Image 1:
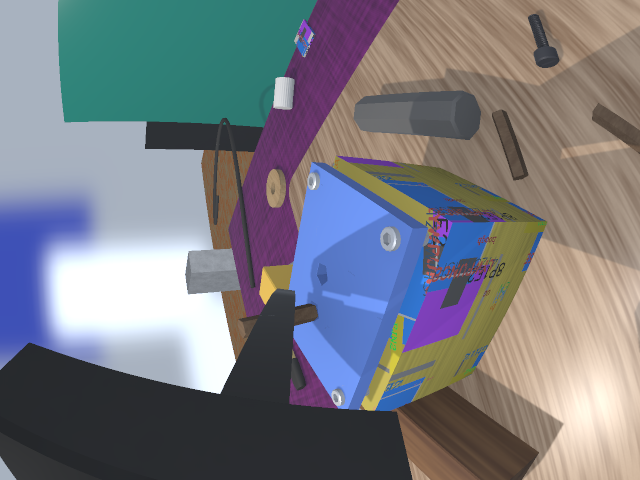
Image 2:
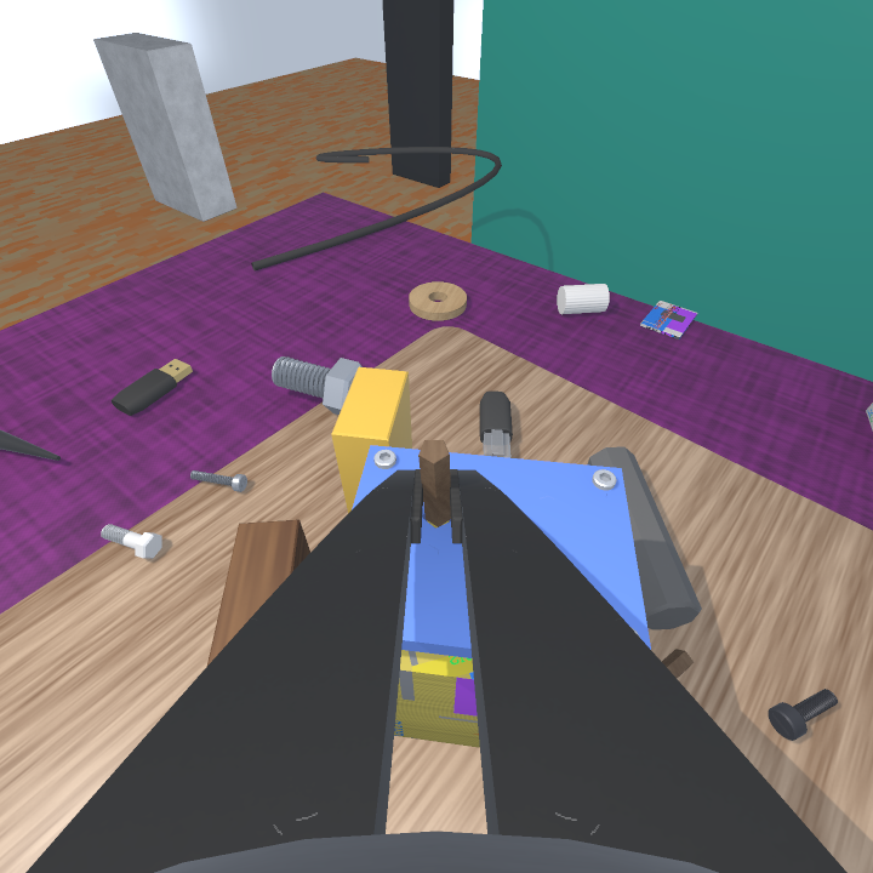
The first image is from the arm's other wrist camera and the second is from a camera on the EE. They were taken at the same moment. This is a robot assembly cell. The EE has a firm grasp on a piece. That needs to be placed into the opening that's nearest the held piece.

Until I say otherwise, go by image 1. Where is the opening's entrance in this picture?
(313, 311)
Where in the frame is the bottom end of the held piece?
(313, 311)
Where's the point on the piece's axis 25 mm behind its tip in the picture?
(249, 326)
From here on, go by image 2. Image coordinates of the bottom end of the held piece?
(438, 515)
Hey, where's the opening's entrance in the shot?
(437, 514)
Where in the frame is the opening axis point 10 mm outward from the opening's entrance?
(437, 491)
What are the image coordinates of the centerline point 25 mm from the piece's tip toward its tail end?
(434, 458)
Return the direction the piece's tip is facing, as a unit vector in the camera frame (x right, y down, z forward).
[0.04, 0.62, 0.78]
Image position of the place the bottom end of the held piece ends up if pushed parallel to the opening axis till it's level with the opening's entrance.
(438, 516)
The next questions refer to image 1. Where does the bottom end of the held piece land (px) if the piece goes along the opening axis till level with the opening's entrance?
(314, 311)
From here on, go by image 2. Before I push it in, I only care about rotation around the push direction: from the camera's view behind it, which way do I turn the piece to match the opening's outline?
Clockwise
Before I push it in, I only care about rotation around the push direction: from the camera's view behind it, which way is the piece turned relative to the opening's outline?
Counterclockwise
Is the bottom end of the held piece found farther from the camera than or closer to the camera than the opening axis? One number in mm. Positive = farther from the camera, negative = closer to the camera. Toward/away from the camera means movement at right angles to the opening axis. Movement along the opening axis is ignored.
-0.6
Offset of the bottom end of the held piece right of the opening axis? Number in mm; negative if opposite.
0.2
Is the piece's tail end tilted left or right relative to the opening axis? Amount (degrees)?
Left, 2°
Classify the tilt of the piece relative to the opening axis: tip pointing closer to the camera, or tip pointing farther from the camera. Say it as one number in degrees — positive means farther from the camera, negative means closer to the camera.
5
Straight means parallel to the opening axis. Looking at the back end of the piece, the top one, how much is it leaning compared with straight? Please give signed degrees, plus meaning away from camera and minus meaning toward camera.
-5°
